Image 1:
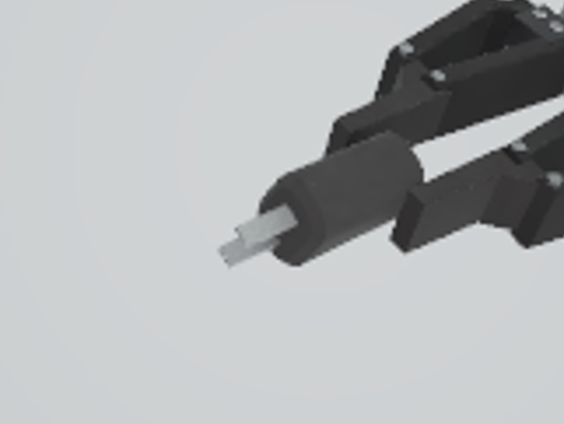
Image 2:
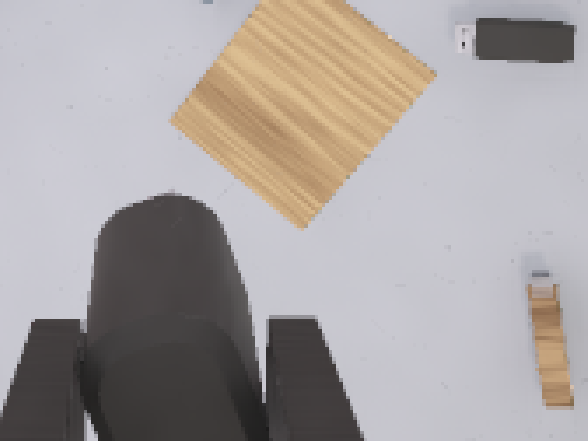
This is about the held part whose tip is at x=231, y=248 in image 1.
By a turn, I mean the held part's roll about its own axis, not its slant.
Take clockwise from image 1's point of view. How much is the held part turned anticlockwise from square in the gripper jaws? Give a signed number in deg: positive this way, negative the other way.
-19

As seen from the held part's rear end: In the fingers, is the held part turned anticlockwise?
Yes

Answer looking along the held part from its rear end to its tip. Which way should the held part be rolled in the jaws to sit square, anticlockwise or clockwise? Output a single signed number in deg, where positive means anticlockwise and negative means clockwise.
-19
